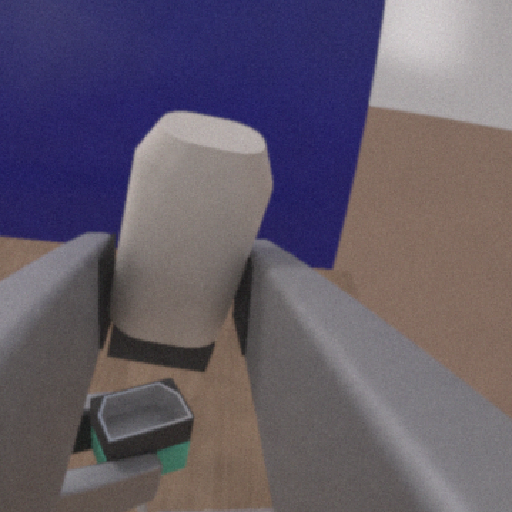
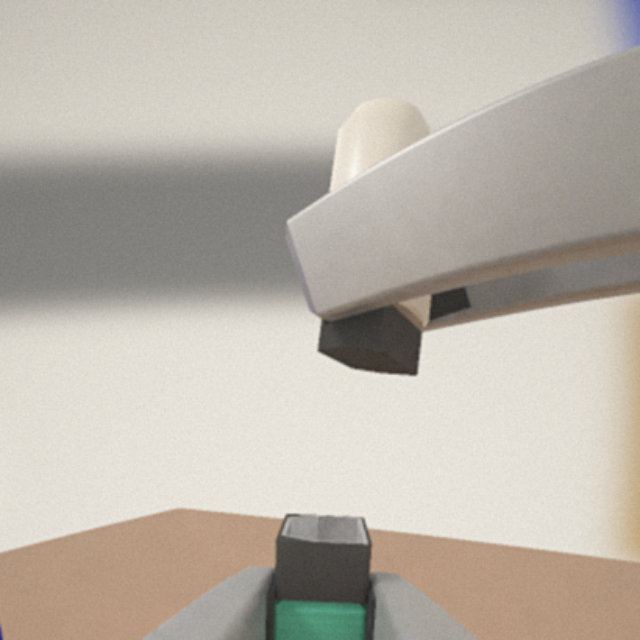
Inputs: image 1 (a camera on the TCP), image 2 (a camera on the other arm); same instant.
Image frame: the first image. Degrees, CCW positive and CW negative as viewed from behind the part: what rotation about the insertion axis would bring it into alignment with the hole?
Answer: 26°
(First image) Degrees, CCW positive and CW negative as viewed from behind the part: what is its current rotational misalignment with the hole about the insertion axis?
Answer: -26°
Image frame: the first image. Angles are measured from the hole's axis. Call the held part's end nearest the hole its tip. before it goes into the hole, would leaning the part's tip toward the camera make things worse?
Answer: no
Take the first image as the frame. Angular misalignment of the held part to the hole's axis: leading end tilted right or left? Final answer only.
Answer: Left
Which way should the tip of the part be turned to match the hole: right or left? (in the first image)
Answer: Right
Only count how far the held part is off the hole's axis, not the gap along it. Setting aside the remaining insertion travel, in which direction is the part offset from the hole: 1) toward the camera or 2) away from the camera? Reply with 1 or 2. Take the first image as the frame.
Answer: 1
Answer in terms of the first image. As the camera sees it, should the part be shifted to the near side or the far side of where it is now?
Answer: the far side
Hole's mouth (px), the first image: (141, 409)
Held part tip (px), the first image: (157, 344)
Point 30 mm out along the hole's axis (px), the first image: (146, 317)
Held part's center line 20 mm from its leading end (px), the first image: (178, 268)
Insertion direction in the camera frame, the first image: [-0.07, 0.84, 0.54]
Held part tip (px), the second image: (366, 362)
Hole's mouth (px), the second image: (324, 527)
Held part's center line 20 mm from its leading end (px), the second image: (380, 249)
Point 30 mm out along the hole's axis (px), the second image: (332, 346)
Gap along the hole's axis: 27.6 mm
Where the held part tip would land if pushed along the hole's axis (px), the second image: (358, 528)
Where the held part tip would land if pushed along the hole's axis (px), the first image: (151, 426)
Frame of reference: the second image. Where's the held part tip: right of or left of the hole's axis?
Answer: Right
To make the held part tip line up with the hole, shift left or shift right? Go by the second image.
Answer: Left
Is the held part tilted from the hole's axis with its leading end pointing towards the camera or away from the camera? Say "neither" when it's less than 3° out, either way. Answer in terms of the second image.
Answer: Towards
